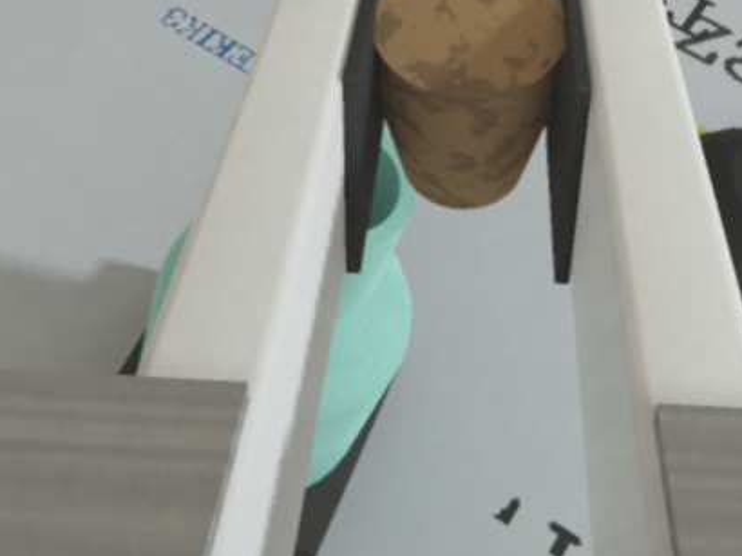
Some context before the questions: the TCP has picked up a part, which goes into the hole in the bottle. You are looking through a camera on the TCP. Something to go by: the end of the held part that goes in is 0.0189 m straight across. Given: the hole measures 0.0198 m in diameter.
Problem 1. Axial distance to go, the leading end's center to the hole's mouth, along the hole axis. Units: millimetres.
37 mm
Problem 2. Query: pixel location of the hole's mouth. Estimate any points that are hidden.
(337, 177)
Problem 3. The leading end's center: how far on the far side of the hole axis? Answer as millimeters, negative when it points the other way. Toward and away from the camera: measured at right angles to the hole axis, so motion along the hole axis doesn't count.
-16
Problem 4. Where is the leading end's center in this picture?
(463, 159)
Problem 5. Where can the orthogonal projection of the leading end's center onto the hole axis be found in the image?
(400, 19)
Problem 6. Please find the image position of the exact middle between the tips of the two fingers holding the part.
(468, 46)
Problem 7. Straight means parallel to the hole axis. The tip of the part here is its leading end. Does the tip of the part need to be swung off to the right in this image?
No.
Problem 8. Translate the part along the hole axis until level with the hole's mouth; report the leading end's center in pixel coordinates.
(385, 303)
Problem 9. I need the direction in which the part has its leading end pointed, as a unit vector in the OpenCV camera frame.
[-0.02, 0.61, 0.79]
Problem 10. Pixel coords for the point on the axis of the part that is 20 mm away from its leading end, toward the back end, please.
(468, 43)
